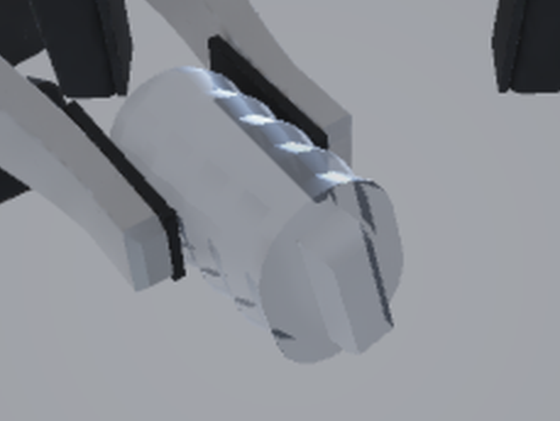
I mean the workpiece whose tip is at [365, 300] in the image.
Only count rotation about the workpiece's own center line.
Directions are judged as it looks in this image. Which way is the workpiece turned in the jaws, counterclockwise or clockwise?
Counterclockwise
